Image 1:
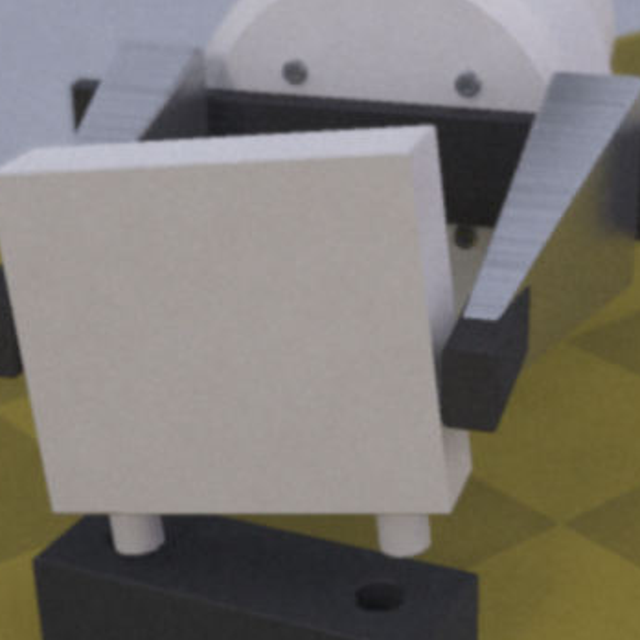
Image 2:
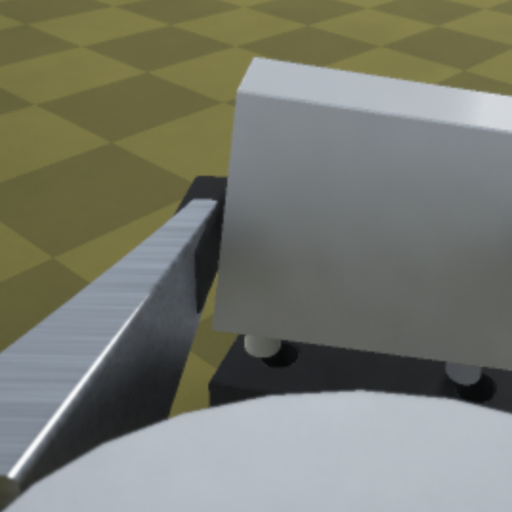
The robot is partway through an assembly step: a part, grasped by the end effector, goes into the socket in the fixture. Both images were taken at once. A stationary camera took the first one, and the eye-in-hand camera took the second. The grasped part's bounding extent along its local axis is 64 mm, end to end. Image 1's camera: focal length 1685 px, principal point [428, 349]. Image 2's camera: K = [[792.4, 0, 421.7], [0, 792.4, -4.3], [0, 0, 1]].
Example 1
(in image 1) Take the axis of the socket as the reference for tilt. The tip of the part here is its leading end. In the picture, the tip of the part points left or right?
right
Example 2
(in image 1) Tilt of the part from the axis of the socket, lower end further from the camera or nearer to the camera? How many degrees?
Nearer, 6.3°
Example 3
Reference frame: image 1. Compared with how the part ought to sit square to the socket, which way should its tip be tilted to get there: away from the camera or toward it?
Away from the camera
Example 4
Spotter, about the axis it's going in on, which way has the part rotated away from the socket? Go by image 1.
Counterclockwise
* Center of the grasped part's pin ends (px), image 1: [270, 547]
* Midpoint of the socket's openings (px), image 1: [252, 564]
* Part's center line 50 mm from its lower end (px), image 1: [223, 239]
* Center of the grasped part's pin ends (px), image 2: [363, 359]
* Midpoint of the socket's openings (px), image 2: [375, 369]
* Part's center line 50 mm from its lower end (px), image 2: [399, 159]
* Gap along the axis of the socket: 3.1 mm
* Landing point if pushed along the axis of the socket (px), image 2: [362, 371]
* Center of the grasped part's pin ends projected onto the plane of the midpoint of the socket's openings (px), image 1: [271, 564]
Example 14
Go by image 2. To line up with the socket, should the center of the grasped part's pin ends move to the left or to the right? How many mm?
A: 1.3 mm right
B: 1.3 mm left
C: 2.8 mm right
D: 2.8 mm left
C
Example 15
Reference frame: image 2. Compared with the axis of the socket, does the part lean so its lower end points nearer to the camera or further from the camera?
Further
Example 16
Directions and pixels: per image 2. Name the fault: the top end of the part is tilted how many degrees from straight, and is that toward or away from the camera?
4.5 degrees toward the camera
